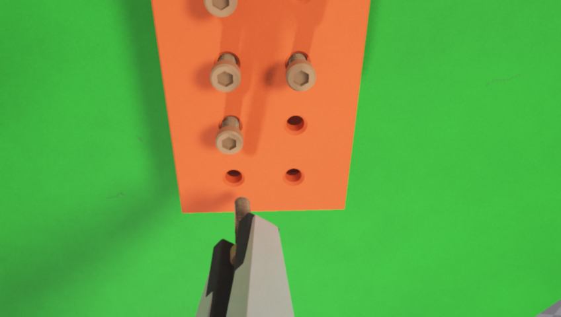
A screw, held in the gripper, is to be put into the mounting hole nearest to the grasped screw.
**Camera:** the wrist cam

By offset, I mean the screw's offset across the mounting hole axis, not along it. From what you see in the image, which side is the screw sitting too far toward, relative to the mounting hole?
The right
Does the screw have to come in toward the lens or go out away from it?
in
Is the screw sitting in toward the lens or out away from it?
out
